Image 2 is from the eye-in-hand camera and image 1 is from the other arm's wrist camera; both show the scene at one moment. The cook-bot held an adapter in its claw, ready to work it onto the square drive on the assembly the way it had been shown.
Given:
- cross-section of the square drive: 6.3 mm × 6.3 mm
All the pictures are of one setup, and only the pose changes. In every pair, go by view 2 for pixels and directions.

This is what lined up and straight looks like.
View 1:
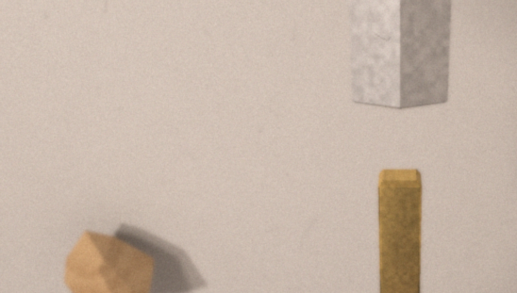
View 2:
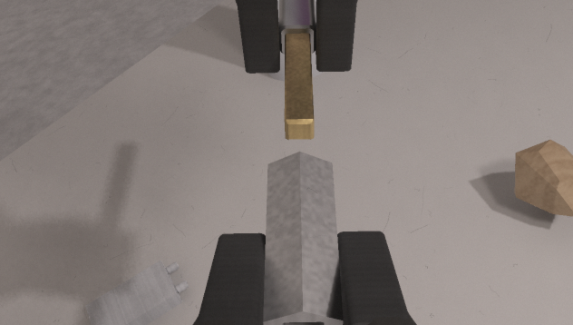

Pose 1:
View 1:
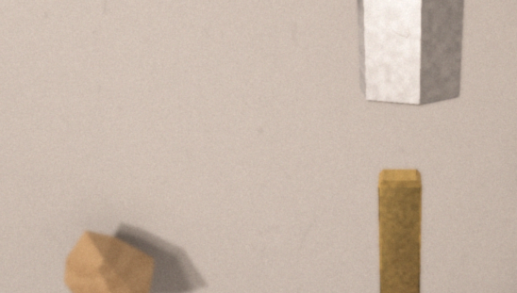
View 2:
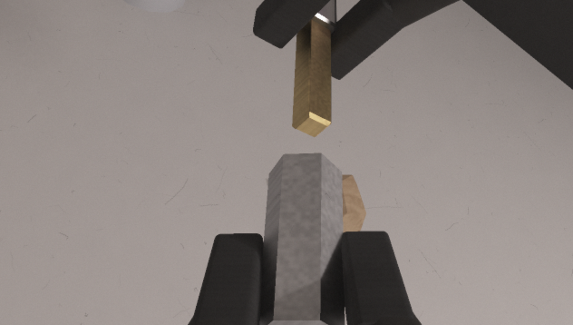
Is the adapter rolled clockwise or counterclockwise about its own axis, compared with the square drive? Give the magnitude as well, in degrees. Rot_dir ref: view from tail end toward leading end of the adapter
10° counterclockwise
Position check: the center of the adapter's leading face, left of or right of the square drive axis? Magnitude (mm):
1 mm left
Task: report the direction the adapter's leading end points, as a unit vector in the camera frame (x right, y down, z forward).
[0.04, -0.79, 0.61]
